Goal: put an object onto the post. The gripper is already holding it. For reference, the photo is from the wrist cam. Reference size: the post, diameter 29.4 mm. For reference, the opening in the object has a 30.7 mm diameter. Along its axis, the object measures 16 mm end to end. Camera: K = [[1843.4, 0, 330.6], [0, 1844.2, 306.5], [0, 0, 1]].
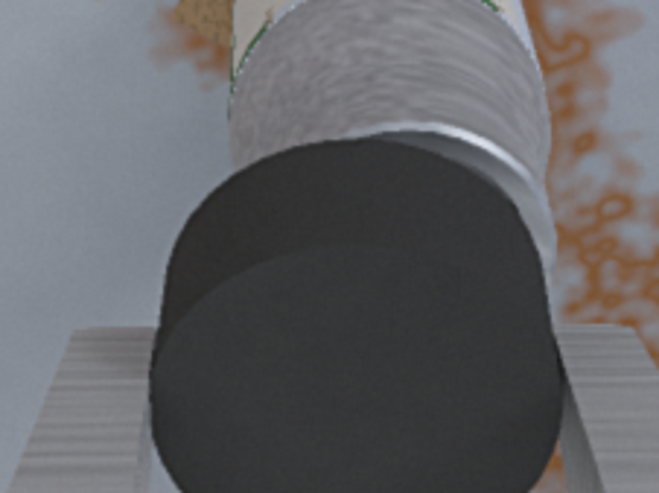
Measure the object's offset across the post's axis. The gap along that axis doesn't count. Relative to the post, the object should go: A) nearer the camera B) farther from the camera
B
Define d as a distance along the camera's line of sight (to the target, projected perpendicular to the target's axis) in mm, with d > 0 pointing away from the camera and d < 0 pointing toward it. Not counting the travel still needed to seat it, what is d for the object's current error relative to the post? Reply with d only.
-3.8
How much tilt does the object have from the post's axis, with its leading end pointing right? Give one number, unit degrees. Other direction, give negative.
2
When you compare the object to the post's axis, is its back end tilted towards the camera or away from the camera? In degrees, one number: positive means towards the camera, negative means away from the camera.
-3
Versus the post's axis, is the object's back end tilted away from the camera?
Yes
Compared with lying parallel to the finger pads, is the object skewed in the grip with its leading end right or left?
Right
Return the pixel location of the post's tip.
(403, 262)
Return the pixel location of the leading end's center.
(354, 301)
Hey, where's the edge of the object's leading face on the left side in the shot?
(166, 314)
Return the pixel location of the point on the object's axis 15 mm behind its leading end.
(355, 407)
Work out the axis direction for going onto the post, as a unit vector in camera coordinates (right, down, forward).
[-0.03, -0.54, 0.84]
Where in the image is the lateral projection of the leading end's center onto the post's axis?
(411, 331)
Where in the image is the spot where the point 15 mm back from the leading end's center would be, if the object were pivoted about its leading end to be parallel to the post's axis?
(361, 398)
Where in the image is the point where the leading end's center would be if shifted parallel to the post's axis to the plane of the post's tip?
(350, 233)
